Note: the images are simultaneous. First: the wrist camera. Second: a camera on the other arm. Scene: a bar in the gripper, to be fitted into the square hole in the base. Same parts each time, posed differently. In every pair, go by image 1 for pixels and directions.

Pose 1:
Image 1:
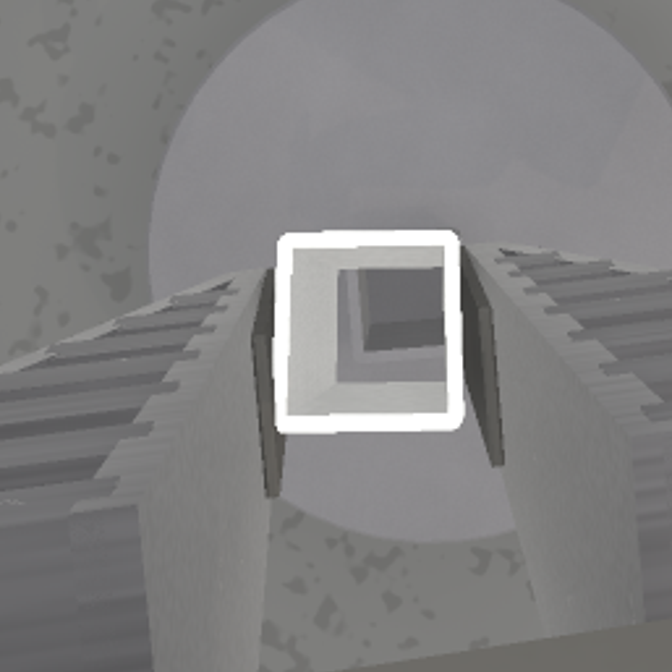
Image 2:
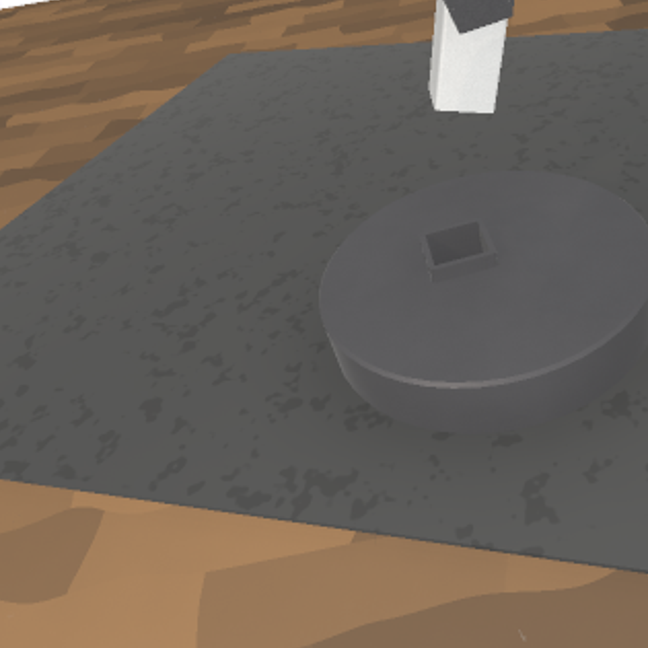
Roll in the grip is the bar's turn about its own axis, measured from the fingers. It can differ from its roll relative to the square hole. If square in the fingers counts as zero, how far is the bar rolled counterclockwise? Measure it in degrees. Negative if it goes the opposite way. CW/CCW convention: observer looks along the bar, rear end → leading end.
-6

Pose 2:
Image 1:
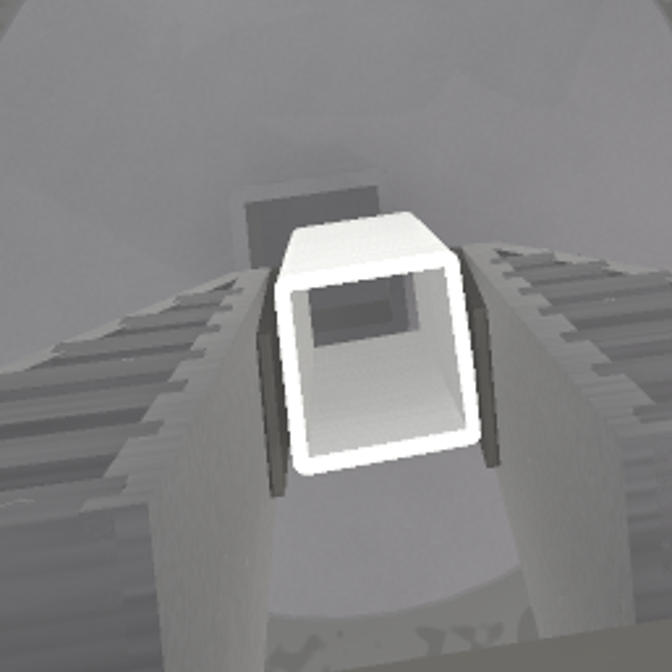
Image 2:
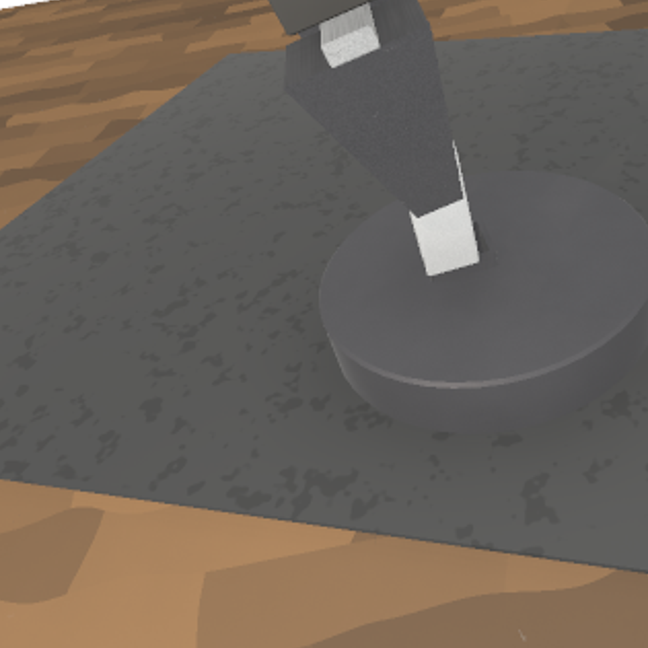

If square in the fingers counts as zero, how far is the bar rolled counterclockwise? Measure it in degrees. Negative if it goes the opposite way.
2

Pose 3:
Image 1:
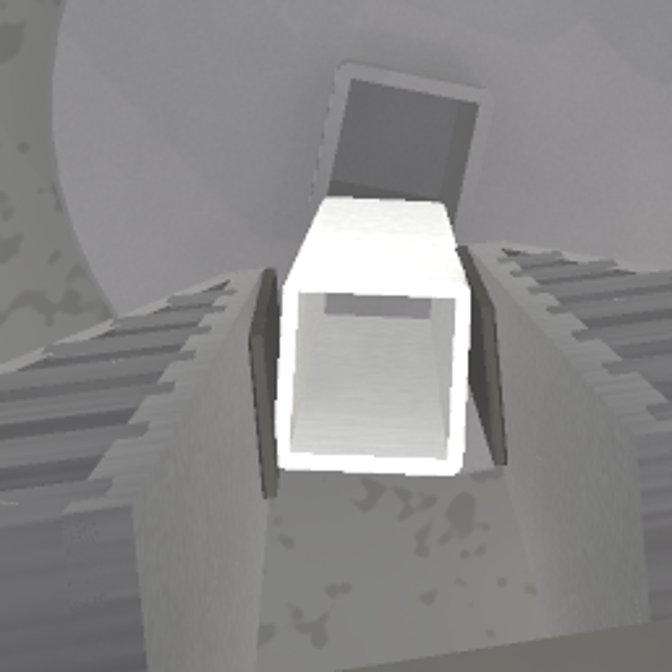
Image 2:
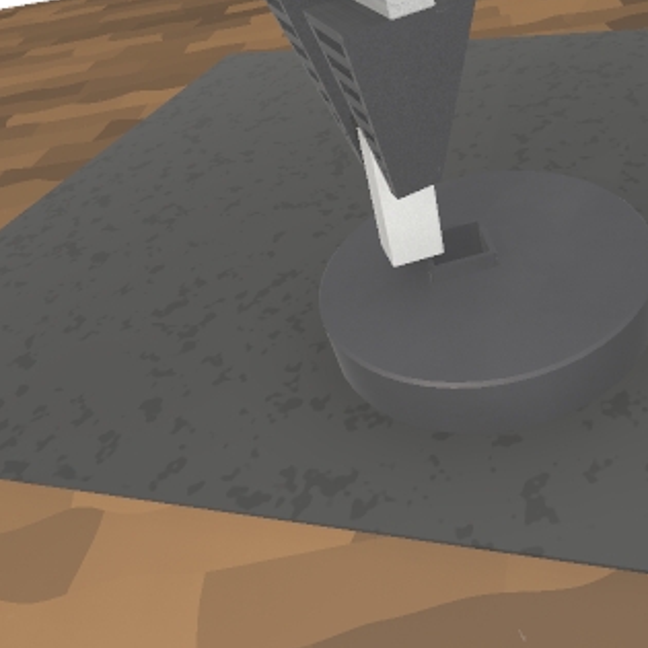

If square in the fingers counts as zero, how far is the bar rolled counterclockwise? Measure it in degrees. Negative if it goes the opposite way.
-8

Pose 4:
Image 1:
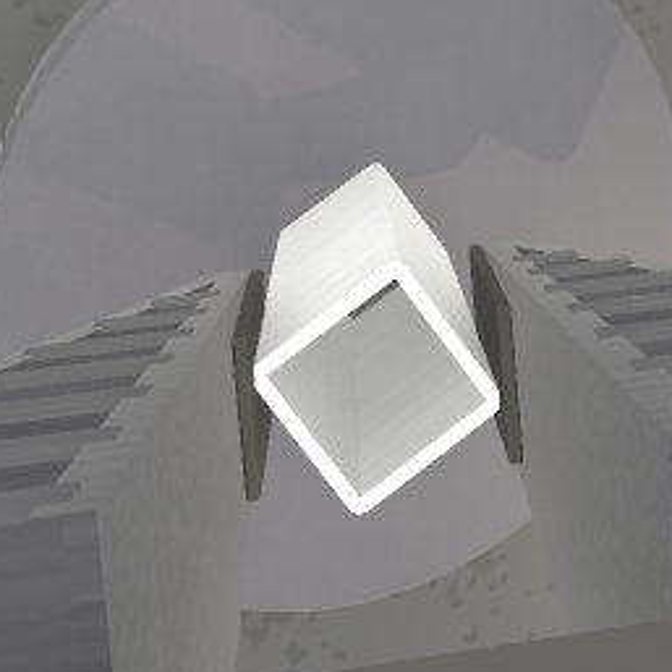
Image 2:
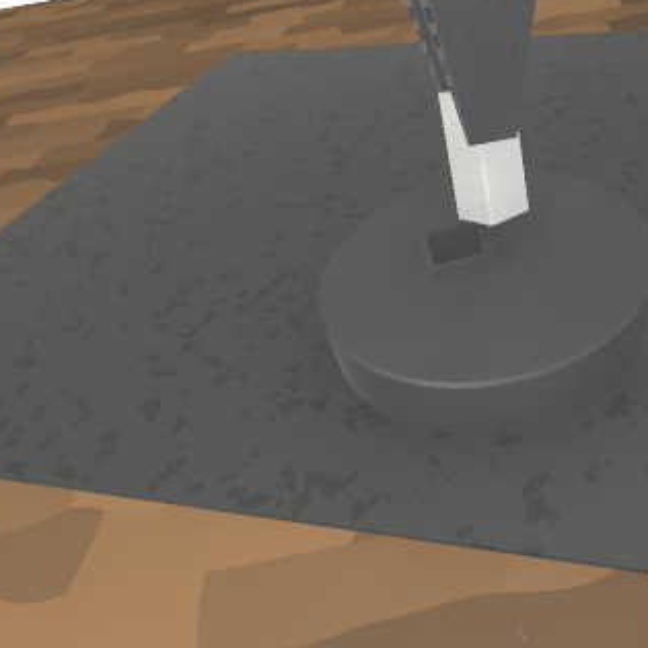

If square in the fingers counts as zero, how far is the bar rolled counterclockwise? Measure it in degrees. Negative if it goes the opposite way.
31

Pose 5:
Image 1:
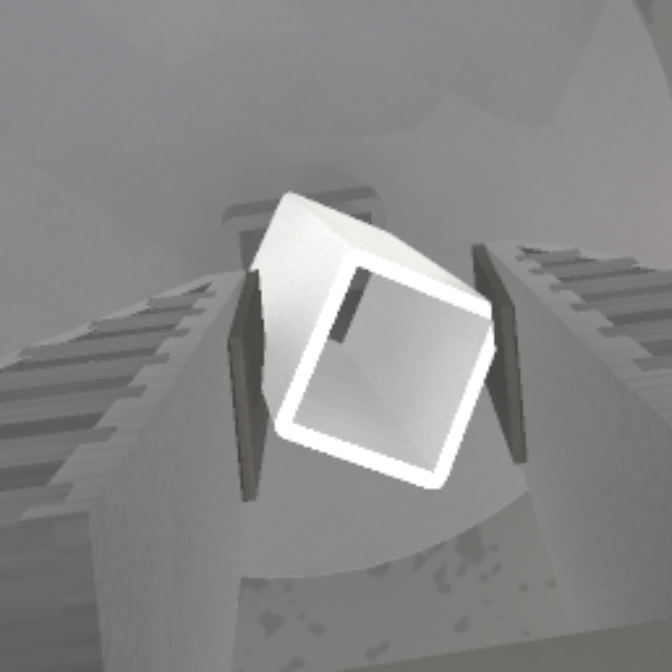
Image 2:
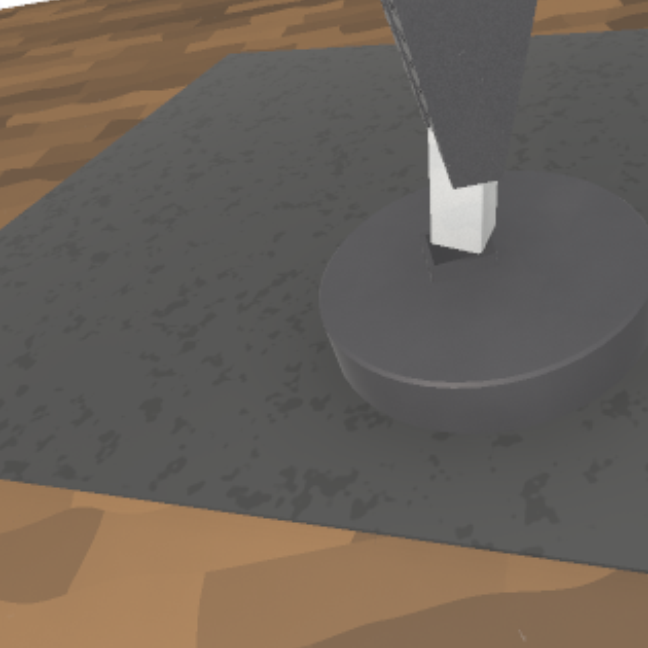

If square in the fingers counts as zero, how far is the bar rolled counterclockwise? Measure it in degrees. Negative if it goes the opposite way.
-30

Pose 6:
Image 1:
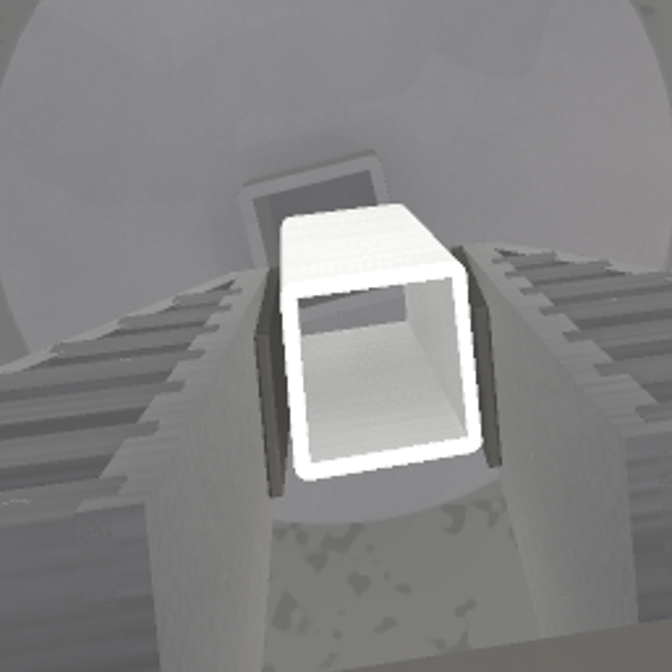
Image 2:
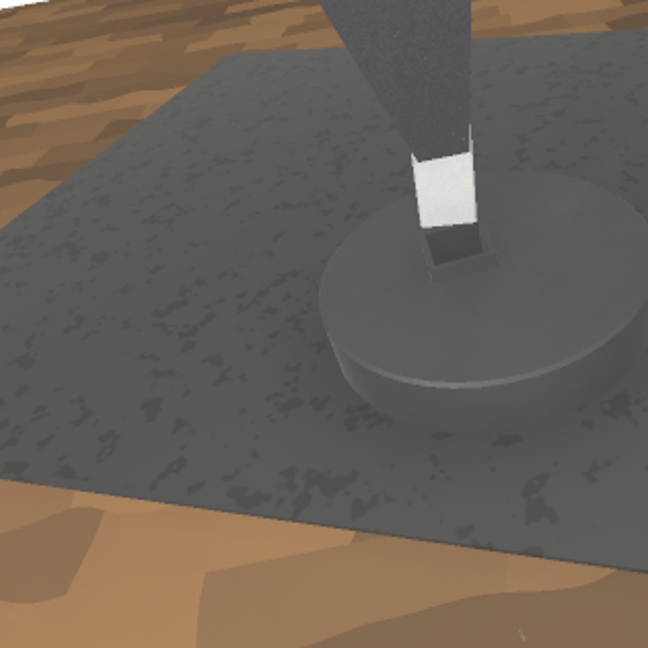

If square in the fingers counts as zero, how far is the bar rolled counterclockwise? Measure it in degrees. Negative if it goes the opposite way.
0
